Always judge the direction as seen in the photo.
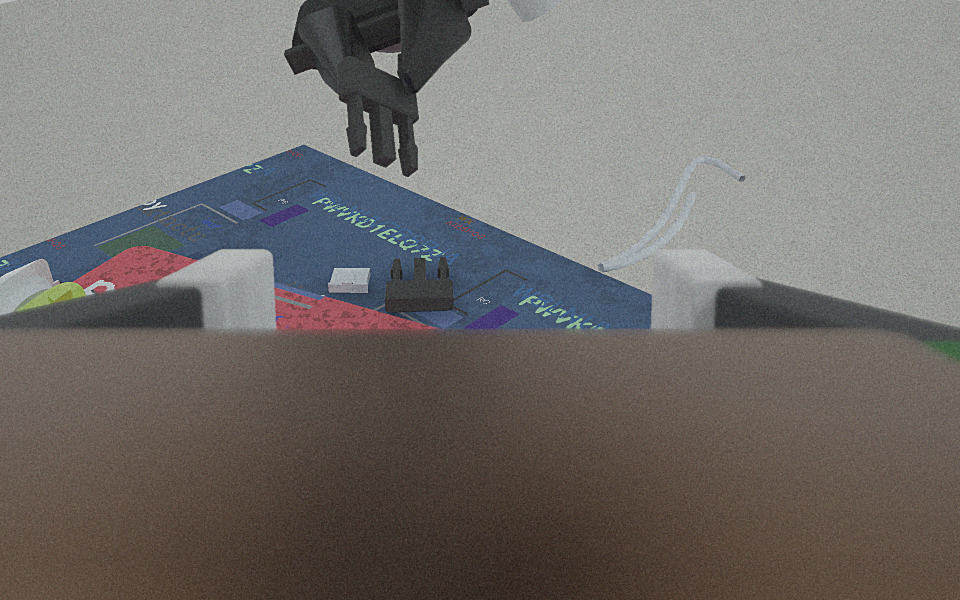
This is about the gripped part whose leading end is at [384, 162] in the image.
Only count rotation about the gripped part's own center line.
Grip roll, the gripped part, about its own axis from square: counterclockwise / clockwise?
Counterclockwise
